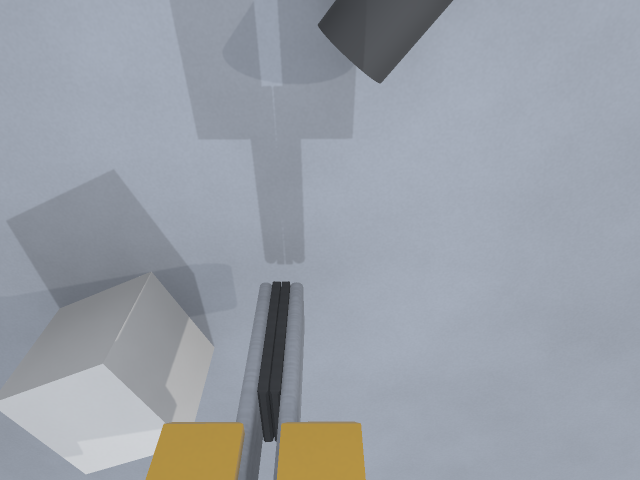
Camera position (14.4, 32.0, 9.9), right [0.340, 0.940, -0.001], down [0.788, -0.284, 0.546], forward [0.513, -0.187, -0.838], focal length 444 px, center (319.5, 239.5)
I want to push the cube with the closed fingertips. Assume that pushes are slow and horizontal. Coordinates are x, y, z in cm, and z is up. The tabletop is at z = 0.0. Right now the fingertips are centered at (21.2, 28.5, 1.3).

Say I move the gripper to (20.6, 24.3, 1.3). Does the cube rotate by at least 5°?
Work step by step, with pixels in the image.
The push goes from (283, 305) to (127, 329).
In the image, it goes mostly left.
The center of mass is at (119, 371). Projected to the push's height, it's at (124, 360).
The push's line passes above the center of mass.
Pushing left, above the center of mass, turns it counterclockwise.
Answer: Yes
